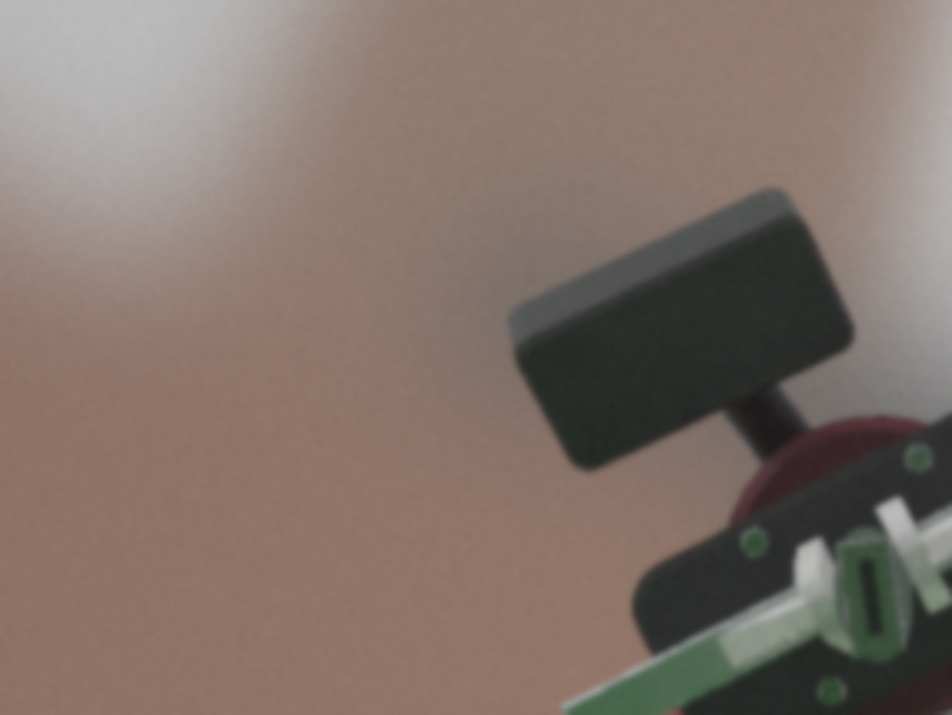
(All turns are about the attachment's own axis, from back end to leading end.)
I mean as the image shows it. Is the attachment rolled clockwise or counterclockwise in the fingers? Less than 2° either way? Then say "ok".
Clockwise
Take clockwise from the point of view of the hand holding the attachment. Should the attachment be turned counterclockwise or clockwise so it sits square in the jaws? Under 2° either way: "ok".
Clockwise
